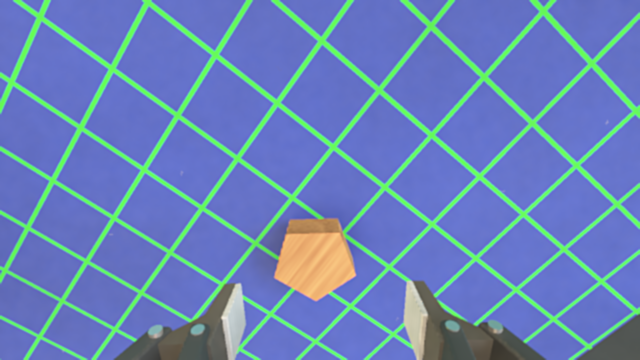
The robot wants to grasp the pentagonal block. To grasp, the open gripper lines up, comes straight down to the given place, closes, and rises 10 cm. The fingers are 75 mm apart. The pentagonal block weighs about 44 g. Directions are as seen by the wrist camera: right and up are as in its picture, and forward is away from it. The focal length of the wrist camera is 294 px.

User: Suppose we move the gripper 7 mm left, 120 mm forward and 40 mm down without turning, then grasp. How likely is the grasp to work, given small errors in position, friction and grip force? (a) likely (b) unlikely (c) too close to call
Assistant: b

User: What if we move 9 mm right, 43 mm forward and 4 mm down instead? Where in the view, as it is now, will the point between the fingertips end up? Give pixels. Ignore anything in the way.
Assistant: (337, 280)
